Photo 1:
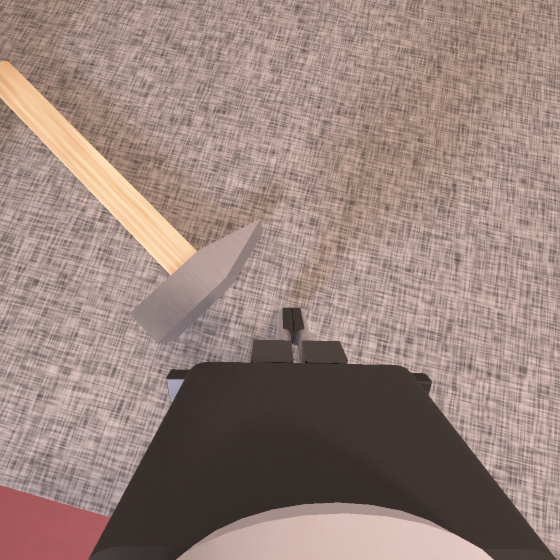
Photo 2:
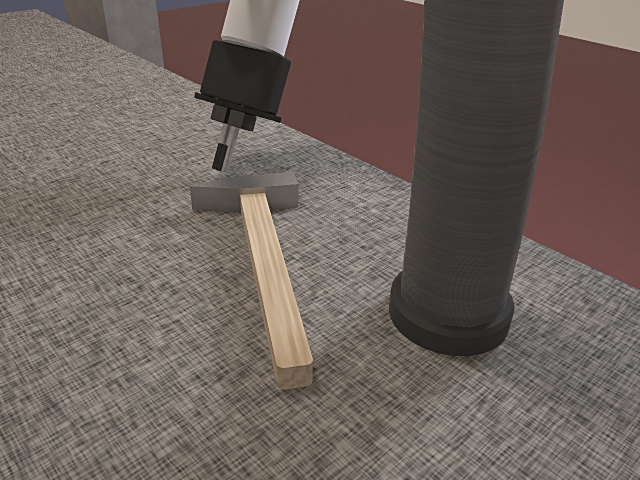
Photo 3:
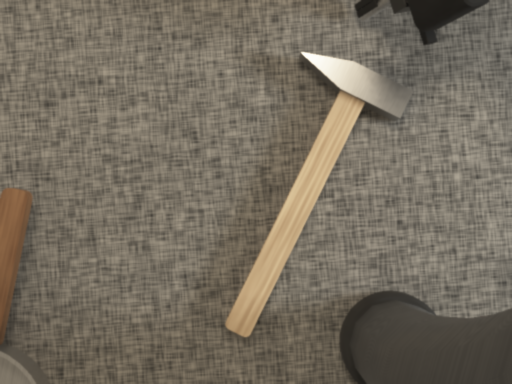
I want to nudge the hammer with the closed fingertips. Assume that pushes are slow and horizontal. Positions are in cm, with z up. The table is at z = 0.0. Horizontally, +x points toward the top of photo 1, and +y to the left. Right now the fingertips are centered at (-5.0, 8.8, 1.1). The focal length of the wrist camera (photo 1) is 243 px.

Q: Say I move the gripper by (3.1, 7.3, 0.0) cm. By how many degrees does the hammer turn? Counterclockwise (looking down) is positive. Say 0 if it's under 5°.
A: 0
